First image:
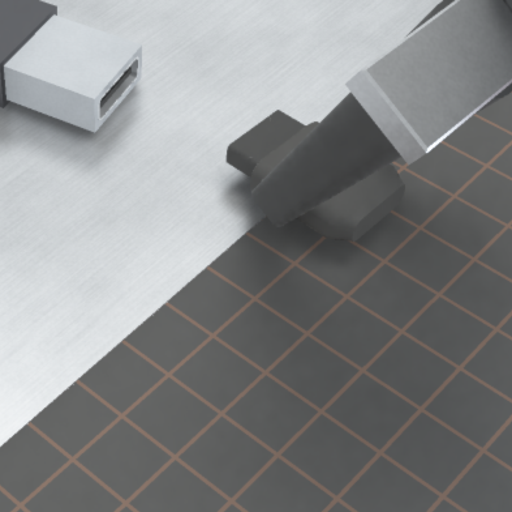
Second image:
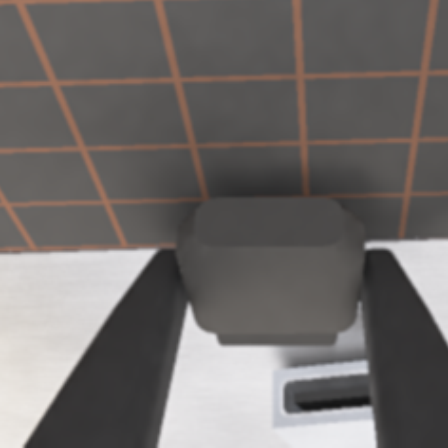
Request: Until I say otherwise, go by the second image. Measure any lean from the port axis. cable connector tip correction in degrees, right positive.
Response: 15
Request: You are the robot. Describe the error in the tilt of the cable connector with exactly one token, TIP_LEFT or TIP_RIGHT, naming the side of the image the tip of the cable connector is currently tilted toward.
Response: TIP_LEFT
